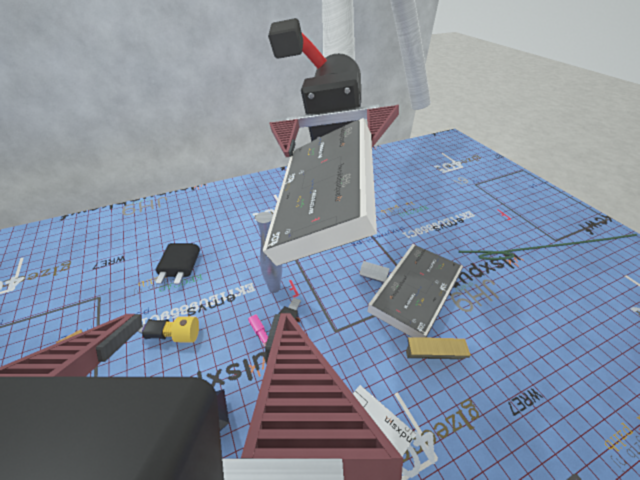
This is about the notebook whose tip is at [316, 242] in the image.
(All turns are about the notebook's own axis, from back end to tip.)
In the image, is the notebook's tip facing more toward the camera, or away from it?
toward
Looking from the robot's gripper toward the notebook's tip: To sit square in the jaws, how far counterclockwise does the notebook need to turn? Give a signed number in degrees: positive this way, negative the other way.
+19
